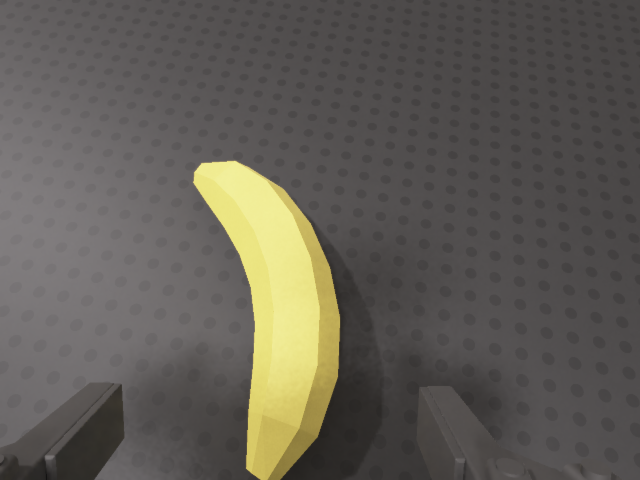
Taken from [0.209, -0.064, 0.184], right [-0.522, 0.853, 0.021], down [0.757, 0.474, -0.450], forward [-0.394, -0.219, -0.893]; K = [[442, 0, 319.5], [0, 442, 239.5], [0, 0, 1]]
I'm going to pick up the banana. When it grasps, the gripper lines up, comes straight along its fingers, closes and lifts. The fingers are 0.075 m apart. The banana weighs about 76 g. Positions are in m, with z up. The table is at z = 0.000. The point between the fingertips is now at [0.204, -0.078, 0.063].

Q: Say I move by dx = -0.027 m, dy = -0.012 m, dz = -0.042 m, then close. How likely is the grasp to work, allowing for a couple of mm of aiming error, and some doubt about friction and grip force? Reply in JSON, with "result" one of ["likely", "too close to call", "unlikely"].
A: {"result": "too close to call"}
